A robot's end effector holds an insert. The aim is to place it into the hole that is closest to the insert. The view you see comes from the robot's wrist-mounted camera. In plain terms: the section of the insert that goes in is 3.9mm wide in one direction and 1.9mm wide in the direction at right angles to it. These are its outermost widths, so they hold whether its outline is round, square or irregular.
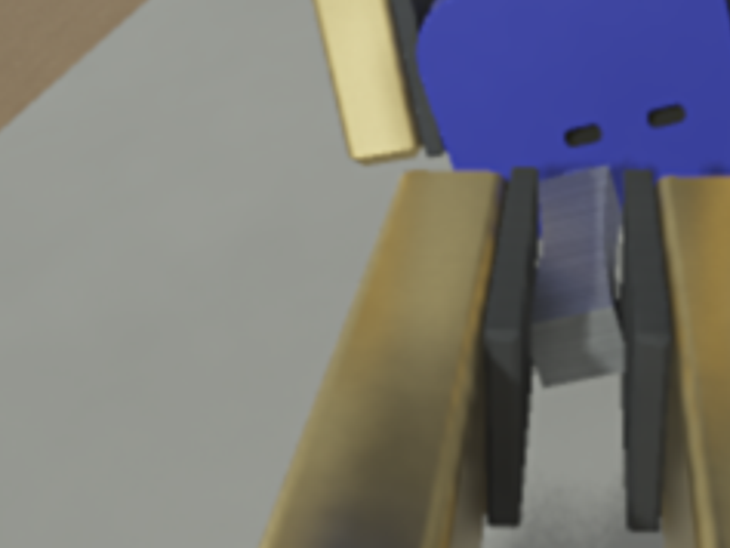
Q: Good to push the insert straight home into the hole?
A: Yes. It's lined up and straight, so guide it straight in.
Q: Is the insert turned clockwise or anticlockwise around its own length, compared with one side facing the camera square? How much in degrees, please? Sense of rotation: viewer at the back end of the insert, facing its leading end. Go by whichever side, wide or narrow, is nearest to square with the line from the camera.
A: 16° anticlockwise
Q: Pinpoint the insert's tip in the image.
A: [580, 176]
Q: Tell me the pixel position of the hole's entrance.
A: [583, 135]
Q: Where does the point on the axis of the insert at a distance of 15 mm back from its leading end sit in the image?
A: [579, 251]
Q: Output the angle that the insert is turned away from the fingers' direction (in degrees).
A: 0
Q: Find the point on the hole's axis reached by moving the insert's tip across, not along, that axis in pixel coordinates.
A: [582, 177]
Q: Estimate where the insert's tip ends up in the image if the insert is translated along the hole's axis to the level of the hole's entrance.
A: [581, 135]
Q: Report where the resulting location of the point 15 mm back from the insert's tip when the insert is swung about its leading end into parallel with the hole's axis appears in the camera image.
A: [579, 251]
